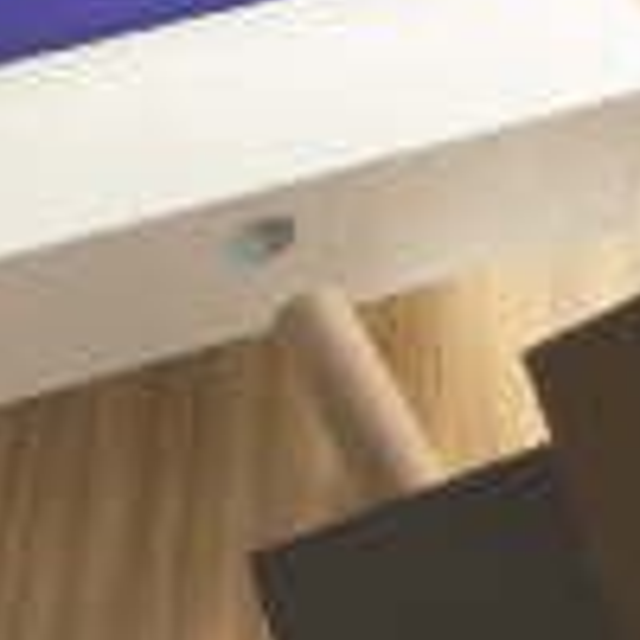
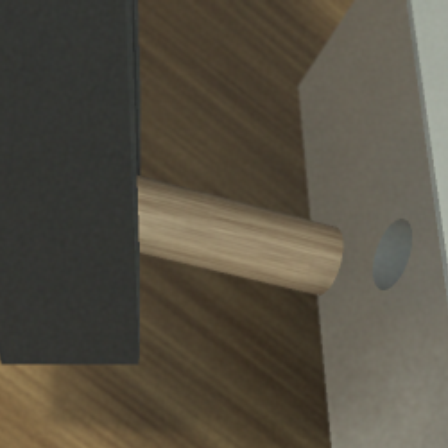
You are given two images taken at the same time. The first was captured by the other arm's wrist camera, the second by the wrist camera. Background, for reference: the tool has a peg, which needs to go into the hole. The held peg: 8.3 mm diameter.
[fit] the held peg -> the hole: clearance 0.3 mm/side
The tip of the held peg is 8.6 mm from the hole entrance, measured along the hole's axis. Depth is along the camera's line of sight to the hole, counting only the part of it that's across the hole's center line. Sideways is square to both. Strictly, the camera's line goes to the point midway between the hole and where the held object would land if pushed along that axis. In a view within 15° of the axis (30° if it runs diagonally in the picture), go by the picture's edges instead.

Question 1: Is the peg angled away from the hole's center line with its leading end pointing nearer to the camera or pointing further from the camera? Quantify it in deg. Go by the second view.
Nearer, 1.5 deg
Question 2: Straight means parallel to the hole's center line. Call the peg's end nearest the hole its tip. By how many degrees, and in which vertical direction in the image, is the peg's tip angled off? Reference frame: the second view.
1.8° up
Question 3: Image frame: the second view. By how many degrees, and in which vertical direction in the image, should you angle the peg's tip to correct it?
1.8° down
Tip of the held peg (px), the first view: (306, 310)
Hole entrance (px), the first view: (259, 243)
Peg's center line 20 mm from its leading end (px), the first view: (393, 465)
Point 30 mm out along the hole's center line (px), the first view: (388, 466)
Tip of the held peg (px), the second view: (326, 261)
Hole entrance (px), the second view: (392, 254)
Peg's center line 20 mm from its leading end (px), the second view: (179, 224)
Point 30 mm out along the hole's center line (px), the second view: (178, 191)
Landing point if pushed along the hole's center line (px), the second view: (384, 277)
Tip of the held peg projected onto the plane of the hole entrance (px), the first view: (272, 251)
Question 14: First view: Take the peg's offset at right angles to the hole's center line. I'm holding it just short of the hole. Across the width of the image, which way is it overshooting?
To the right.
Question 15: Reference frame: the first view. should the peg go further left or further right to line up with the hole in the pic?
further left
